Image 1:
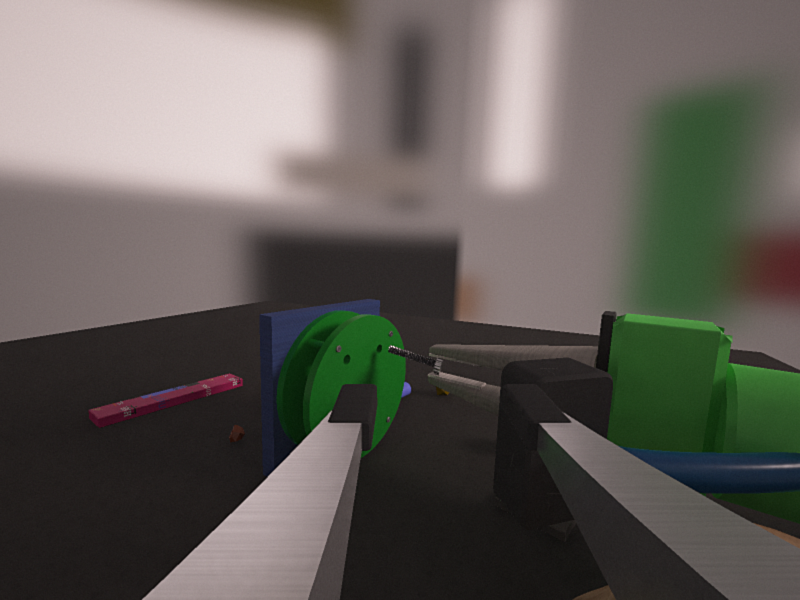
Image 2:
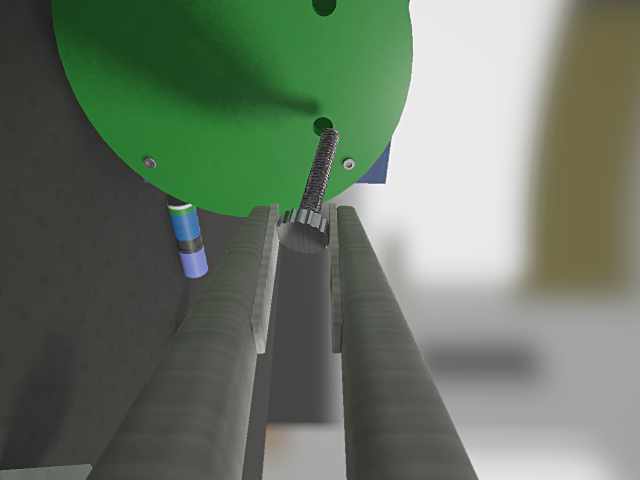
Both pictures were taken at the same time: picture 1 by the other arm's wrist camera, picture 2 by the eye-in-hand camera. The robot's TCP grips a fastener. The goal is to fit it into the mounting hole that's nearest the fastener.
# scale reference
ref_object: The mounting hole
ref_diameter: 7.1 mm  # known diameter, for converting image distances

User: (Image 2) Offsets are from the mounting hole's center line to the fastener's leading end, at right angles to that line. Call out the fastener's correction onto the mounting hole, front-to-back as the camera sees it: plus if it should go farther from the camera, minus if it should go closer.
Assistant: +2.0 mm
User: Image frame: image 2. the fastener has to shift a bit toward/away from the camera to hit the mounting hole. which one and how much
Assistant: away, 2.0 mm
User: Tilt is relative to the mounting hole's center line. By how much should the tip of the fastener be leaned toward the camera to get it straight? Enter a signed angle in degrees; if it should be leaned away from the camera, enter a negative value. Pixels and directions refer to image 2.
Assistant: -16.0°
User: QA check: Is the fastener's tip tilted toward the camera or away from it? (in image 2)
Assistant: The tip is tilted 16.0° toward the camera.
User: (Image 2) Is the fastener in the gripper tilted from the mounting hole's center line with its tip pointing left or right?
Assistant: Right
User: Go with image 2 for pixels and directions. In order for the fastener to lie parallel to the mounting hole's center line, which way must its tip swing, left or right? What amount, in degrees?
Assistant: Left, 12.2°
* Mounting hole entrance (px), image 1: (379, 348)
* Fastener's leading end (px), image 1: (389, 348)
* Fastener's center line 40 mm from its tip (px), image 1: (440, 365)
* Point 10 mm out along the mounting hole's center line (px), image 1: (389, 351)
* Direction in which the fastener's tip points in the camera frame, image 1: [-0.93, -0.27, 0.26]
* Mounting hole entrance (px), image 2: (322, 127)
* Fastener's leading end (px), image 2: (330, 134)
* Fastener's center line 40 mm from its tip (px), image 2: (302, 234)
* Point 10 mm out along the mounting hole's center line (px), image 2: (322, 139)
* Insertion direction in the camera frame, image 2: [0.00, -0.63, 0.78]
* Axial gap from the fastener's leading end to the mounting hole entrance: 11.1 mm
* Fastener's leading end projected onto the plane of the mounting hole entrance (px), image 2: (330, 121)
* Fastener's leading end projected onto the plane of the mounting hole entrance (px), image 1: (377, 346)
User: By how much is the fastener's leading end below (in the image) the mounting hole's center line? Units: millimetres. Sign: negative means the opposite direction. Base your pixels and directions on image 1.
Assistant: -1.6
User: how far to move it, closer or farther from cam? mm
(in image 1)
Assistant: farther, 2.8 mm
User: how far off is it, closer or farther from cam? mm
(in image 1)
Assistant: closer, 2.8 mm
